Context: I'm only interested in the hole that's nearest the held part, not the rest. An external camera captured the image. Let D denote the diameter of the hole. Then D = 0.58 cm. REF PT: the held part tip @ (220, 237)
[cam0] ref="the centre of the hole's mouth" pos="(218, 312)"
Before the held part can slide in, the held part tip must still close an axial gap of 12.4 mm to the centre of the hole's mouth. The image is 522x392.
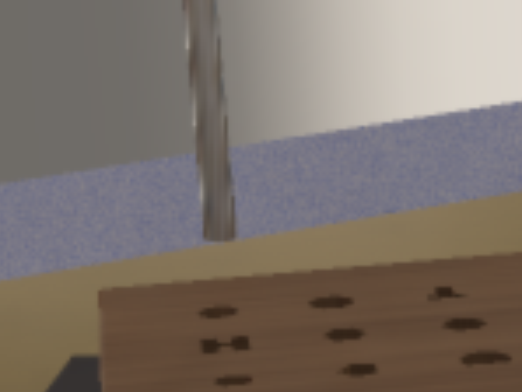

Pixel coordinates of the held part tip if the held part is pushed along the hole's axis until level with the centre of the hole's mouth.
(227, 321)
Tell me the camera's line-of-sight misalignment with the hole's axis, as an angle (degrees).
74 degrees
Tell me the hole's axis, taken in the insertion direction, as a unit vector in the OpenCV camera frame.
[0.10, 0.98, 0.18]
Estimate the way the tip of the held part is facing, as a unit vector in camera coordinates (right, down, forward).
[0.11, 0.97, 0.24]
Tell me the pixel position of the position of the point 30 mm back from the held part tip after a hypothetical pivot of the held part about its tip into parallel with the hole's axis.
(203, 28)
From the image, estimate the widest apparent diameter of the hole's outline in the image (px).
40 px
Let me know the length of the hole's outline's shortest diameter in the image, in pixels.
11 px
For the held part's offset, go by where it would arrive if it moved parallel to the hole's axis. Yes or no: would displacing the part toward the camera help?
No
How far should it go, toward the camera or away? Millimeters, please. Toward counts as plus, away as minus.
-5 mm
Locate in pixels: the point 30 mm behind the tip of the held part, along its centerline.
(202, 30)
